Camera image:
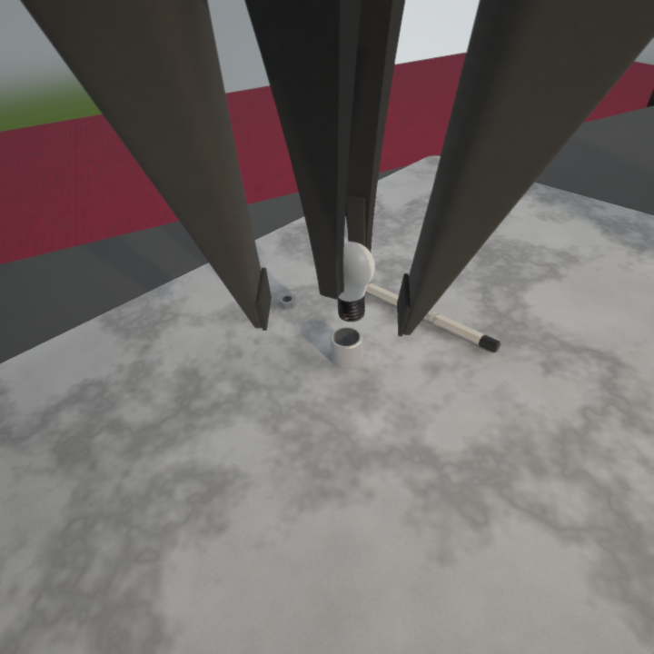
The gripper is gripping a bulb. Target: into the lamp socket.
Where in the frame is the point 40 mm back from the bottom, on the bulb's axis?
[349, 246]
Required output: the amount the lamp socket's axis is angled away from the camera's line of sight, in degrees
47.0°
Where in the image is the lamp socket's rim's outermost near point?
[346, 346]
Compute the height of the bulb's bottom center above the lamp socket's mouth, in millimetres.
17.0 mm
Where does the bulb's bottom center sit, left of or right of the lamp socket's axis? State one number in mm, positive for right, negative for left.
+3.1
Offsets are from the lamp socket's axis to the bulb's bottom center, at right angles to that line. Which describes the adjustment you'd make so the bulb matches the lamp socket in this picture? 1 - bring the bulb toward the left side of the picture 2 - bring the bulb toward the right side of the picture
1
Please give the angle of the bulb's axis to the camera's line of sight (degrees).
48.9°
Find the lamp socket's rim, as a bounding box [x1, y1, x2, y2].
[333, 327, 359, 346]
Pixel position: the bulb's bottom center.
[351, 313]
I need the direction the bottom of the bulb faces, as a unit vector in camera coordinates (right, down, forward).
[0.07, 0.73, 0.68]
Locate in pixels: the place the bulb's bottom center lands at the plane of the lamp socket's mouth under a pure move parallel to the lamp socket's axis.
[352, 338]
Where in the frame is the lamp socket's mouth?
[346, 336]
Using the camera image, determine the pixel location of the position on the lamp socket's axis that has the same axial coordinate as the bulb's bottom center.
[345, 312]
